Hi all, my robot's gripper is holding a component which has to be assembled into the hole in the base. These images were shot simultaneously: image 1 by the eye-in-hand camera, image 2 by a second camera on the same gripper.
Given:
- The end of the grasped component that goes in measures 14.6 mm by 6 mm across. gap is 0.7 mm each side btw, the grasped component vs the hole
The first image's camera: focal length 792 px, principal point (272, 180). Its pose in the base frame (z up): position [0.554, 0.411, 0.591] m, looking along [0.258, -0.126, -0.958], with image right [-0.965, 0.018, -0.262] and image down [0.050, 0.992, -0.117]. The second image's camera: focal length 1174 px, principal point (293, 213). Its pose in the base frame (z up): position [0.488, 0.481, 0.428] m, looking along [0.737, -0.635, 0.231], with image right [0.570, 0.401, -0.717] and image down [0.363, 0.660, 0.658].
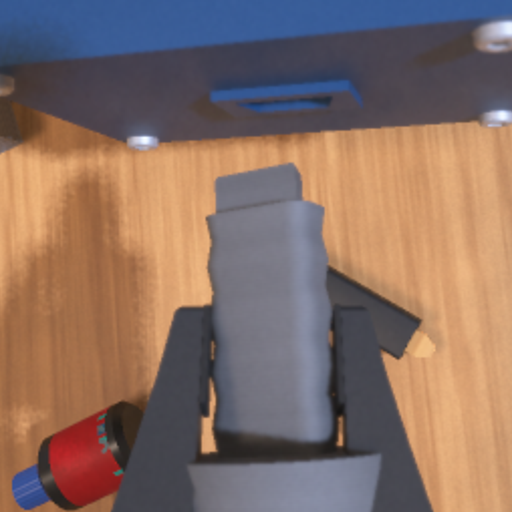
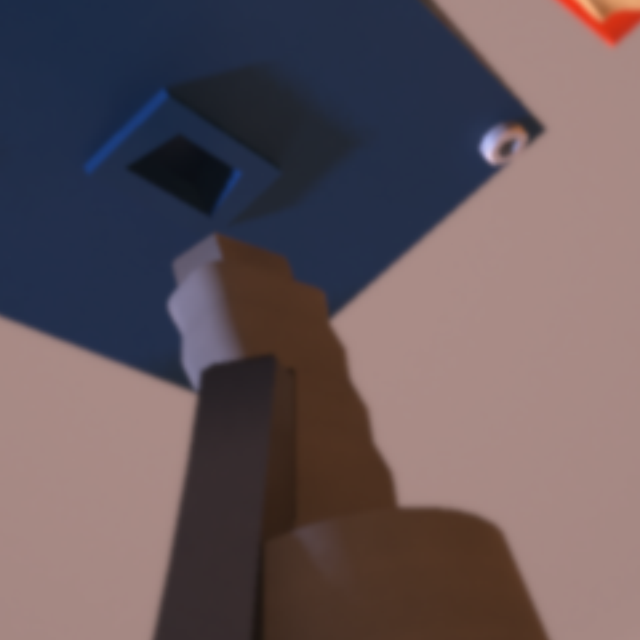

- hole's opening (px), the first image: (288, 104)
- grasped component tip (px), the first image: (262, 173)
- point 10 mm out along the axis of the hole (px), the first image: (289, 164)
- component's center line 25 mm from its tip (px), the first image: (270, 329)
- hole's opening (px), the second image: (190, 174)
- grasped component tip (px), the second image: (235, 259)
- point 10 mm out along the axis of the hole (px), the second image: (220, 229)
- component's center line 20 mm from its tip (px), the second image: (279, 397)
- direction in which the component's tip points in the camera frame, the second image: [-0.27, -0.71, 0.65]
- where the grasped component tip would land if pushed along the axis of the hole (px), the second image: (201, 196)
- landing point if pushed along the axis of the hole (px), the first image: (261, 104)

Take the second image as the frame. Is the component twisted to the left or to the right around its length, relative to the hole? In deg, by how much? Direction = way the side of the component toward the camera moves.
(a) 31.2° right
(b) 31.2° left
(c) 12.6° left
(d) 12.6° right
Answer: c

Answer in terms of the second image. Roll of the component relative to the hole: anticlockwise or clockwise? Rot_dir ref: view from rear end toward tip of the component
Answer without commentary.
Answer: anticlockwise

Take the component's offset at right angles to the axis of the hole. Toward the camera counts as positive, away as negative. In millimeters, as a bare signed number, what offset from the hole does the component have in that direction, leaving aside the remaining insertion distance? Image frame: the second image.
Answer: -4.5

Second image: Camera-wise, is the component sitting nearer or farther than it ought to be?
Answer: farther

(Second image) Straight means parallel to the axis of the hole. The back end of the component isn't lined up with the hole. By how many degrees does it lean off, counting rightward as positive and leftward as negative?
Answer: -8.2°

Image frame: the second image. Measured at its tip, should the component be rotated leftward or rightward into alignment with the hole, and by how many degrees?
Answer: Leftward, 8.2°

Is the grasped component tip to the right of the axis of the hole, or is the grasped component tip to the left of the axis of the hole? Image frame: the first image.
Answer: left

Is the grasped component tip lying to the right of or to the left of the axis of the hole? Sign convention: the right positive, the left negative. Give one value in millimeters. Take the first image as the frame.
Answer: -4.4
